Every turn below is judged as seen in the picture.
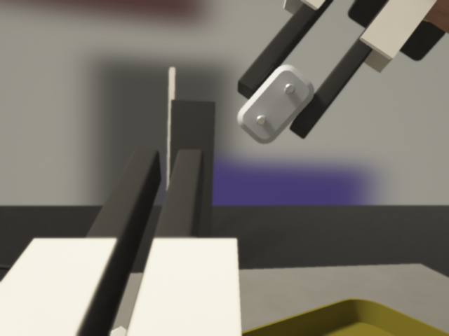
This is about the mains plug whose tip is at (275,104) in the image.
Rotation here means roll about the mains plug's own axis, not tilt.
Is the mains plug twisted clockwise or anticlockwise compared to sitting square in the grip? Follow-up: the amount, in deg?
clockwise, 6°
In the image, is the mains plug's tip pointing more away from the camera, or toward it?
toward
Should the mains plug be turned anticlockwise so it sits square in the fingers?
yes
